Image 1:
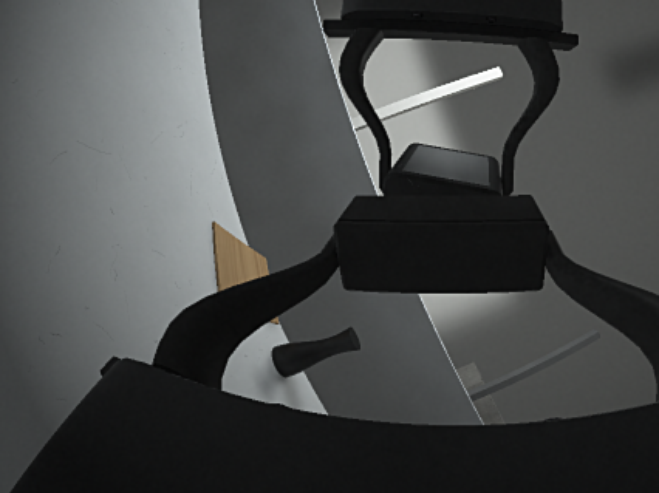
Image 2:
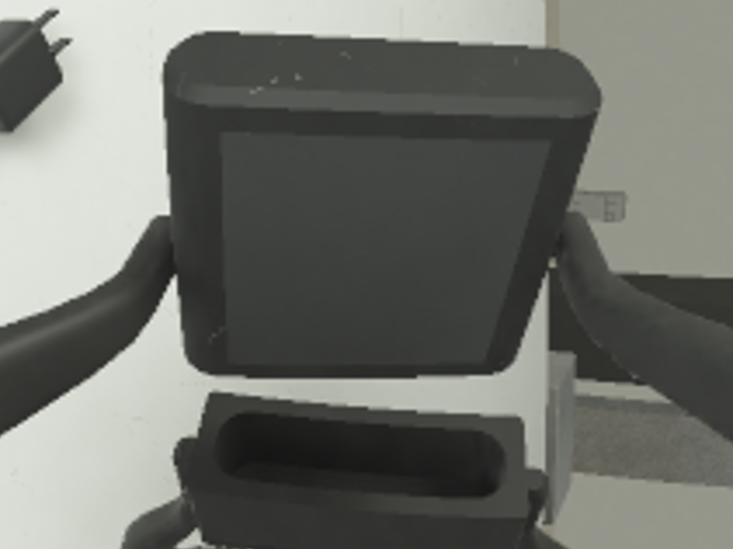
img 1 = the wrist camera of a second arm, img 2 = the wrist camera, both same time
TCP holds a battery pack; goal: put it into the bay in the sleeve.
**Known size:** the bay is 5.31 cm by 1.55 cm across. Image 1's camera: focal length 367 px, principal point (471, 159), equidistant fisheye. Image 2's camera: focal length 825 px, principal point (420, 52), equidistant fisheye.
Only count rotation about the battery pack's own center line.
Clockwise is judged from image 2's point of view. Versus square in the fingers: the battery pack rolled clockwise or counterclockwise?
Counterclockwise
